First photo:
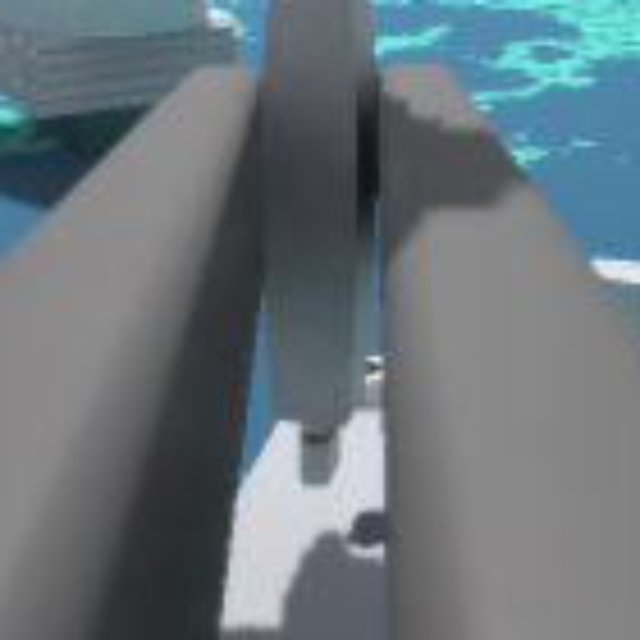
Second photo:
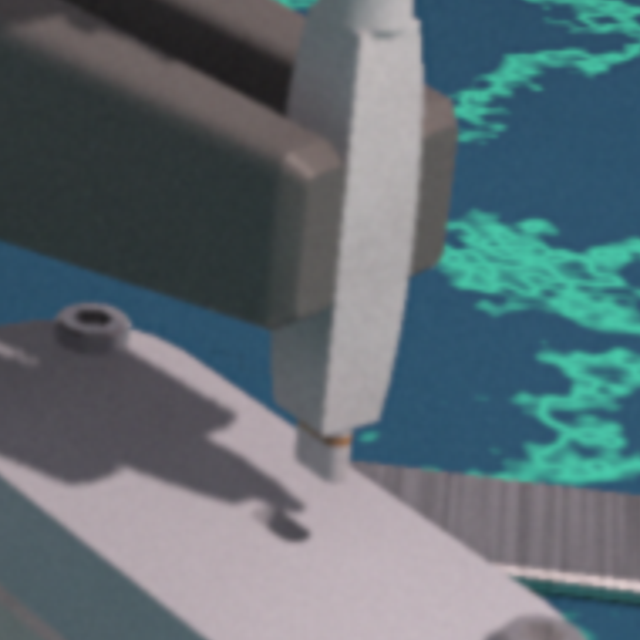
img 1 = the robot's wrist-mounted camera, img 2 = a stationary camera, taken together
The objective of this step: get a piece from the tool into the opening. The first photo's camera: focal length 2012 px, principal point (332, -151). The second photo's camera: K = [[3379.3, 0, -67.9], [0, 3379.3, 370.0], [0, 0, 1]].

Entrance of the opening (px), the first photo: (369, 528)
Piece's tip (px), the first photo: (320, 472)
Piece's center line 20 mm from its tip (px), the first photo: (320, 196)
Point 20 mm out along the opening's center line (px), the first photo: (365, 252)
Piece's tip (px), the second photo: (320, 467)
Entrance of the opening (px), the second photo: (280, 524)
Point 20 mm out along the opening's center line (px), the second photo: (305, 285)
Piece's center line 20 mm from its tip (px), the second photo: (343, 228)
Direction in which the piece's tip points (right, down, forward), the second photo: [-0.03, 0.88, 0.47]
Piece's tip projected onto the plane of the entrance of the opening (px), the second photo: (315, 512)
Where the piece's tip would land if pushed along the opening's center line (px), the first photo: (321, 525)

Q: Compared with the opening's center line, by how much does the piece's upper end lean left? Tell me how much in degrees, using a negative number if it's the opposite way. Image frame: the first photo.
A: -1.1

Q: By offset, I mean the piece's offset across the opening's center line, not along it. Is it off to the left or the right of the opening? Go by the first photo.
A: left

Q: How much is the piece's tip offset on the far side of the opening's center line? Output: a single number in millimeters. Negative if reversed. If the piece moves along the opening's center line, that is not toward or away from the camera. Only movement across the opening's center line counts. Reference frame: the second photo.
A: 2.4

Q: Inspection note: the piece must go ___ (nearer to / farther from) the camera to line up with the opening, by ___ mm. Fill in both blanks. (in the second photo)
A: Nearer to, 2.4 mm

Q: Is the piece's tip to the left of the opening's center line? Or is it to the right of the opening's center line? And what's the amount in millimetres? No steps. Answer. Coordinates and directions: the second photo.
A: 2.5 mm right

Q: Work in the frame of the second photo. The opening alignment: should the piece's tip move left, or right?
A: Left
